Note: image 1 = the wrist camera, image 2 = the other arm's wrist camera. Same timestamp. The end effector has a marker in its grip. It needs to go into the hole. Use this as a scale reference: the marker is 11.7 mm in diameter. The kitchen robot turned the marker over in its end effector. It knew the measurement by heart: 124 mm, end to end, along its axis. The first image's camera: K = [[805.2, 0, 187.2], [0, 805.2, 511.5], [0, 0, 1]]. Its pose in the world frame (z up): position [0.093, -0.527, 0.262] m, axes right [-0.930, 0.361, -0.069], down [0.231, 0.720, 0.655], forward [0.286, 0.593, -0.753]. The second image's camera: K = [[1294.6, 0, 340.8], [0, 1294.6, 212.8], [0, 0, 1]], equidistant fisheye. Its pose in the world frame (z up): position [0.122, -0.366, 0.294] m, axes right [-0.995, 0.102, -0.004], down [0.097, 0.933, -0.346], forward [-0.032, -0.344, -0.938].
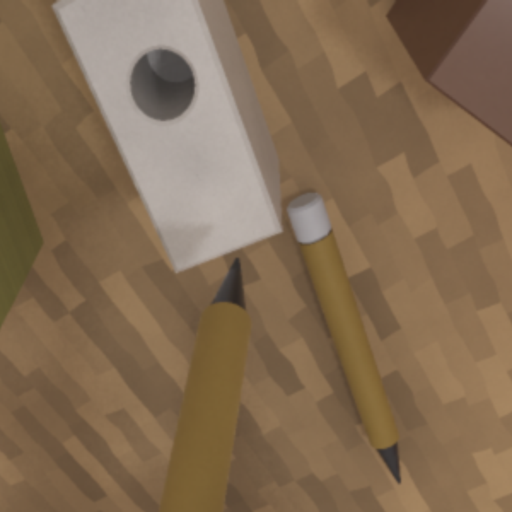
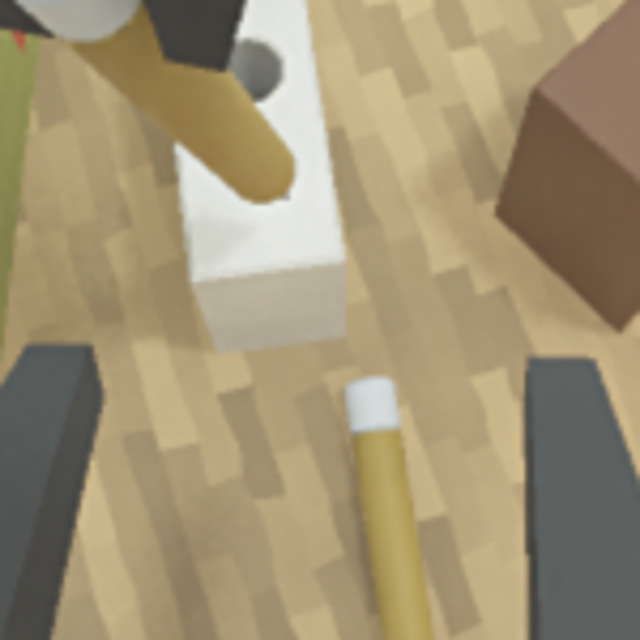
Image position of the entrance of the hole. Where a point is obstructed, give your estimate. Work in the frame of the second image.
(245, 69)
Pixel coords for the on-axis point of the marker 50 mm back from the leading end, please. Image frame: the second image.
(226, 132)
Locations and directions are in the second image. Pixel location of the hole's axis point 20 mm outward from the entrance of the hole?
(238, 23)
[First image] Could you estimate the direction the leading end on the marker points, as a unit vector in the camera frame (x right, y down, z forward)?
[0.15, -0.79, 0.60]
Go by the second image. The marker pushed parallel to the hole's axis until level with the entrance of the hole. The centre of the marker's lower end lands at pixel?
(291, 235)
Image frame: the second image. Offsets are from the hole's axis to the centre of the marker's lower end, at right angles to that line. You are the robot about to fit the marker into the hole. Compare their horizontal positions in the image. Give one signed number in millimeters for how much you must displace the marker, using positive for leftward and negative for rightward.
+5 mm
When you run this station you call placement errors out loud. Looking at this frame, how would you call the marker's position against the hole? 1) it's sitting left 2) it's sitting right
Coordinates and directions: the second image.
2
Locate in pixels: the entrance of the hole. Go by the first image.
(162, 86)
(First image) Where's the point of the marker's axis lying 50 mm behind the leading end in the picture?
(210, 406)
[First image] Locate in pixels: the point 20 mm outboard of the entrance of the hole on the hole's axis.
(153, 110)
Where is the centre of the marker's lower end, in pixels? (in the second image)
(287, 196)
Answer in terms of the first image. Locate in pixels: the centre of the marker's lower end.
(237, 259)
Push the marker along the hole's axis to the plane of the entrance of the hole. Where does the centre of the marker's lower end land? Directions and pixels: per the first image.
(239, 225)
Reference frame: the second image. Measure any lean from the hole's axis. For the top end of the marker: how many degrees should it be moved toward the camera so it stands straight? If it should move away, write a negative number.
-8.9°
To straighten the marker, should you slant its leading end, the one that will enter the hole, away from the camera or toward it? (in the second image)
toward
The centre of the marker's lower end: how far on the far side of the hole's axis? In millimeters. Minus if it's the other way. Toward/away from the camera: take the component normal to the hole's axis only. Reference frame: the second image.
-38
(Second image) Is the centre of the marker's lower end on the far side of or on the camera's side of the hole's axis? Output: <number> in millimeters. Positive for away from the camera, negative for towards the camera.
-38
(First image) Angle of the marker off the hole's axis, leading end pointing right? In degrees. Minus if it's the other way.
2.7
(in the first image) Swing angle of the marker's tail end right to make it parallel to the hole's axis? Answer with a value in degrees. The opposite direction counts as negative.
2.7
